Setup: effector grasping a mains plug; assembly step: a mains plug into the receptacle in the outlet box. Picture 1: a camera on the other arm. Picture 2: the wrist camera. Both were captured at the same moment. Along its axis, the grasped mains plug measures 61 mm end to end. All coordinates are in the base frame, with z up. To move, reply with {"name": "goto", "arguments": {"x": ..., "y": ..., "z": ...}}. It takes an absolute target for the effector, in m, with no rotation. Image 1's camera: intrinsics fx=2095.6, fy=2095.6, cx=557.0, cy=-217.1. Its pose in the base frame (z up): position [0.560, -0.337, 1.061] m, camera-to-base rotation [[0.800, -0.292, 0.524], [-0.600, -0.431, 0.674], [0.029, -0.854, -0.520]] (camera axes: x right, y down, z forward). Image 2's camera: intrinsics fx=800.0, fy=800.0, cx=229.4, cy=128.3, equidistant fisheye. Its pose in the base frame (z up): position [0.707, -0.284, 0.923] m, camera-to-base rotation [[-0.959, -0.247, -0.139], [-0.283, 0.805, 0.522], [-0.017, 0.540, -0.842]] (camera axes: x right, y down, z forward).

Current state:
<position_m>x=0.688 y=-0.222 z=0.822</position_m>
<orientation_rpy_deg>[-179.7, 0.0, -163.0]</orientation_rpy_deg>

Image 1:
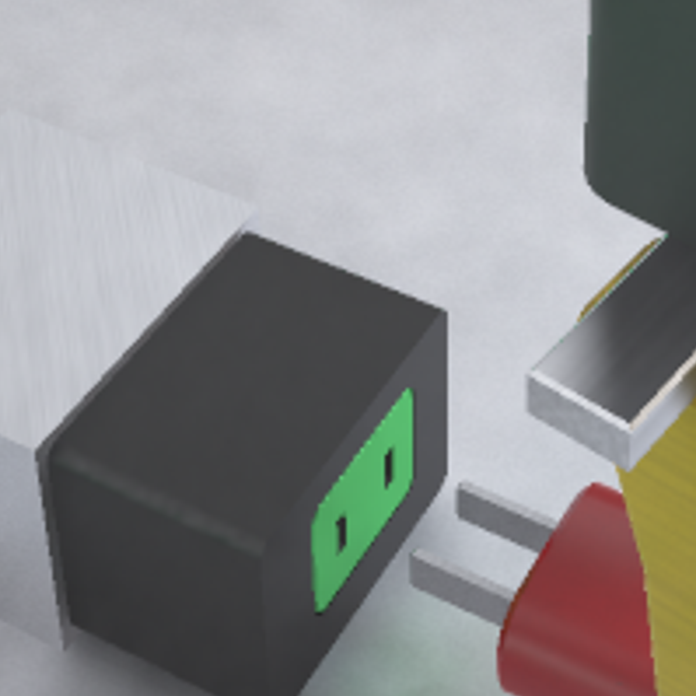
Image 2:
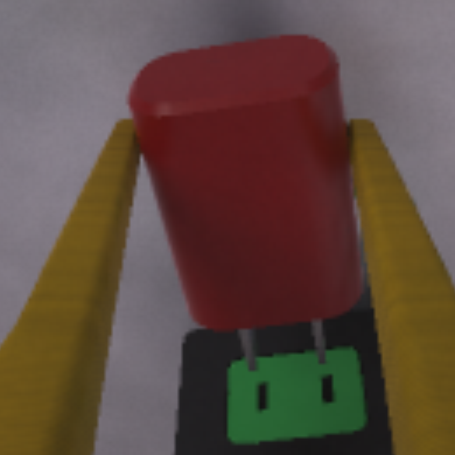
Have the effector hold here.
{"name": "goto", "arguments": {"x": 0.688, "y": -0.222, "z": 0.822}}
